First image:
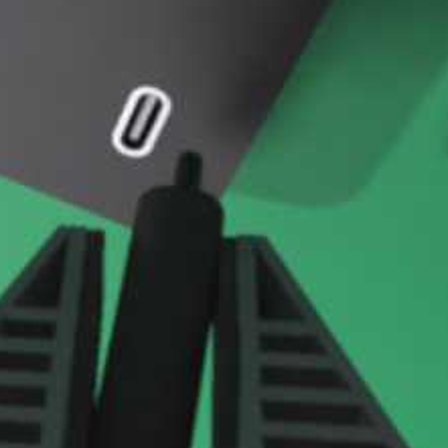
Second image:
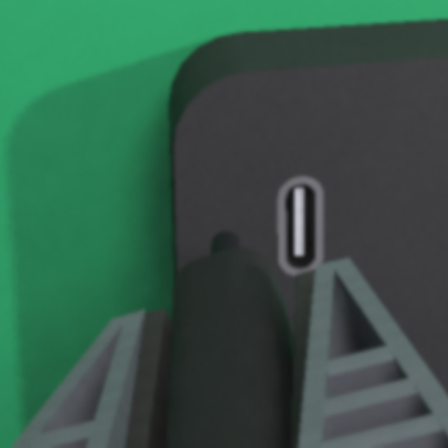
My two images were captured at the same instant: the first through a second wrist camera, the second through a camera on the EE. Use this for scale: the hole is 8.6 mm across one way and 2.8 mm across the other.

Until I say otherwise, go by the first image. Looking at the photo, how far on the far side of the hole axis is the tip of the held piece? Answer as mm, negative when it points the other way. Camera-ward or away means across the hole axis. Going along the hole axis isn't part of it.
0.1
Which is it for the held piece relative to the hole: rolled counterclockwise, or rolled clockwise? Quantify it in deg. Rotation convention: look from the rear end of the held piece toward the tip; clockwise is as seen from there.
17° counterclockwise
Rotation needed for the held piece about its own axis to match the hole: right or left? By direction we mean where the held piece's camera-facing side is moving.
Right
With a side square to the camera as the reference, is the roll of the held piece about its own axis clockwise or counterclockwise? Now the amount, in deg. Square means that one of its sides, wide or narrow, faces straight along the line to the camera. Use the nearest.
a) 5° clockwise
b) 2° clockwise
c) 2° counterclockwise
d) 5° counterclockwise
d
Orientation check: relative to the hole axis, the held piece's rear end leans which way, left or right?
Right
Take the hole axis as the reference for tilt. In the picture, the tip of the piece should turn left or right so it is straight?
right
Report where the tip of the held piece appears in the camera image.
(189, 179)
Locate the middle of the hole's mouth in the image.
(141, 122)
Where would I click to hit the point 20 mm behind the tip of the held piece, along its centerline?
(161, 335)
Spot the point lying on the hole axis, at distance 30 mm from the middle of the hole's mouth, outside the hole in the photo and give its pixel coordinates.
(65, 344)
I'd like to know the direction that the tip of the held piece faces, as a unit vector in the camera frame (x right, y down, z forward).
[0.19, -0.74, 0.65]
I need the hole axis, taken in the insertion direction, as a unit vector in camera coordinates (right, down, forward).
[0.26, -0.71, 0.66]
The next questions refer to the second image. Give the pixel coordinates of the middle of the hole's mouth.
(300, 226)
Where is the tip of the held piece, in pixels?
(236, 271)
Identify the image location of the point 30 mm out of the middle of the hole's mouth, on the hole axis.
(356, 437)
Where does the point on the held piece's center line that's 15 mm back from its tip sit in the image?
(239, 376)
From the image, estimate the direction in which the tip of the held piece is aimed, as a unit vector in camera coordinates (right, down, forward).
[-0.12, -0.29, 0.95]
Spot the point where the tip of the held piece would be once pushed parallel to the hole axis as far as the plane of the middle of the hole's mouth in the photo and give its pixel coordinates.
(230, 238)
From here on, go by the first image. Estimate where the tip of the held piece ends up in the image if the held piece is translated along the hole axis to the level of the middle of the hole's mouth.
(200, 142)
